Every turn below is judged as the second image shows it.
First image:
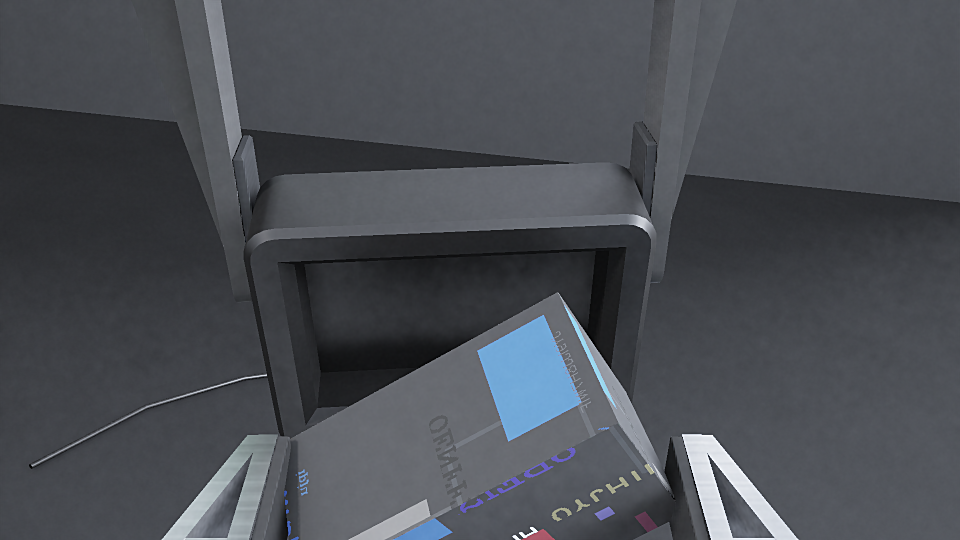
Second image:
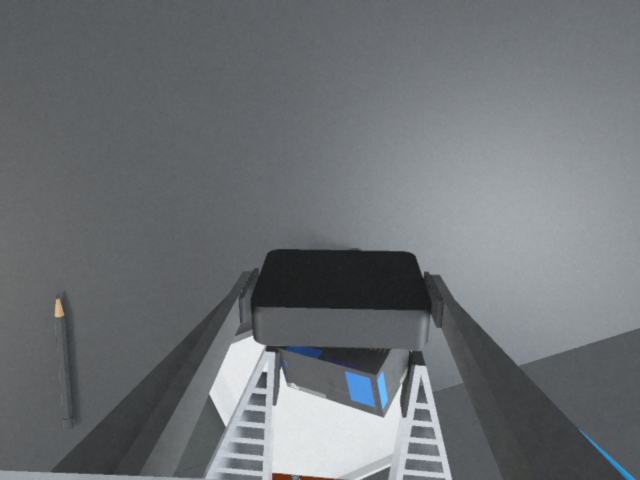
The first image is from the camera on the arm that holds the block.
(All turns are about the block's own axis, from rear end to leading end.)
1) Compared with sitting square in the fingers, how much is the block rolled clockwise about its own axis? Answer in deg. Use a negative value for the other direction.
+26.9
